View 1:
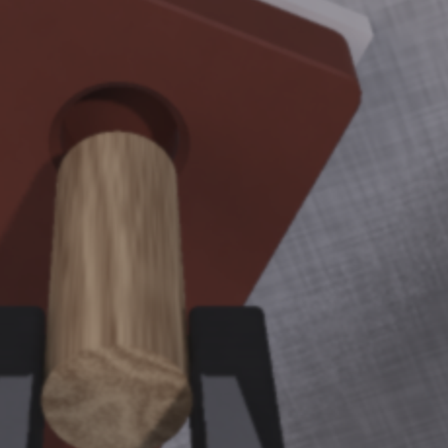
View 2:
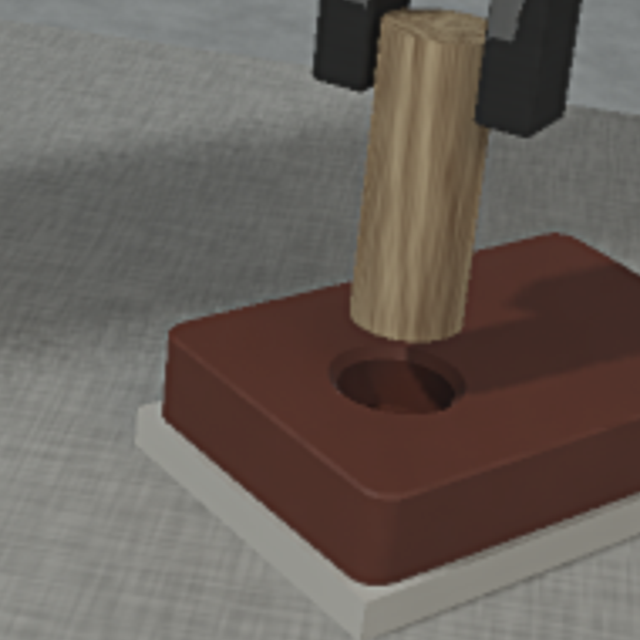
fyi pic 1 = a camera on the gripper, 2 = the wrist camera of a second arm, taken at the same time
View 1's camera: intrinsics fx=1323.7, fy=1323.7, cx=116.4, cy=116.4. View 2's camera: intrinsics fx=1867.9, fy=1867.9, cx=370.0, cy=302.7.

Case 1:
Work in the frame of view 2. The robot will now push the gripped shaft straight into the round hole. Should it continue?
Yes. It's lined up and straight, so guide it straight in.
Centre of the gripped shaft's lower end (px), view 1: [116, 182]
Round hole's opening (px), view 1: [119, 144]
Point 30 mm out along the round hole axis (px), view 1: [112, 262]
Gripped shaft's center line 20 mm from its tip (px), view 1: [116, 268]
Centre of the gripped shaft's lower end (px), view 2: [406, 316]
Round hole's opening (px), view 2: [397, 378]
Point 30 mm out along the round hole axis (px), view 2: [423, 197]
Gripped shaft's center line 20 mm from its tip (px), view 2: [422, 191]
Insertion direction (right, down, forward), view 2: [-0.12, 0.89, 0.45]
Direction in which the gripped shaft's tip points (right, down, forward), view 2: [-0.10, 0.90, 0.42]
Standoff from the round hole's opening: 11 mm
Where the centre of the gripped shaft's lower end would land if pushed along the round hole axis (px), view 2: [397, 378]
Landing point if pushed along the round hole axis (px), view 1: [119, 144]
